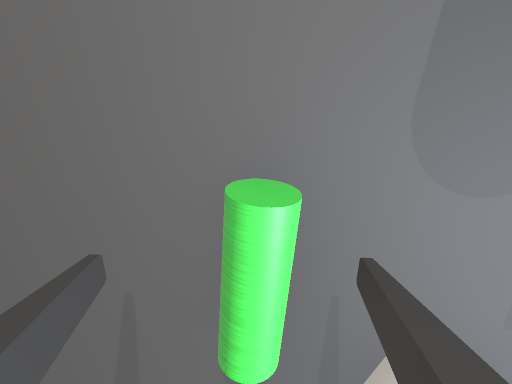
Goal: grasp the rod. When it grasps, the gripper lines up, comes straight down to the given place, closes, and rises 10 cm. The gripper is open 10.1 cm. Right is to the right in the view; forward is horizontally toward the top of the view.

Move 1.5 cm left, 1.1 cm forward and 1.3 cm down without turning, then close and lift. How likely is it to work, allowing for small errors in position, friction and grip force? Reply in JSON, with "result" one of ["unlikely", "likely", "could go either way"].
{"result": "likely"}

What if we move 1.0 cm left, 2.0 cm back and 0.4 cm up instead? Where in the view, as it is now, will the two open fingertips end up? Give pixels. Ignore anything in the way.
[83, 313] and [329, 316]

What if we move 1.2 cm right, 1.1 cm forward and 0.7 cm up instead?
[123, 252] and [401, 255]
